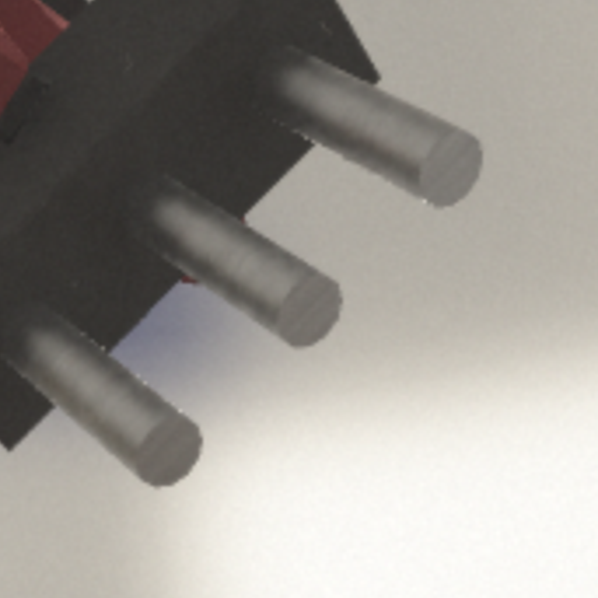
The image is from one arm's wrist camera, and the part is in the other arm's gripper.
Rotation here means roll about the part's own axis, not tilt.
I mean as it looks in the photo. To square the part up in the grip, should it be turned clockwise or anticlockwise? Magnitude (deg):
anticlockwise, 14°

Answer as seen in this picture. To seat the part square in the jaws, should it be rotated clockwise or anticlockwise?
anticlockwise
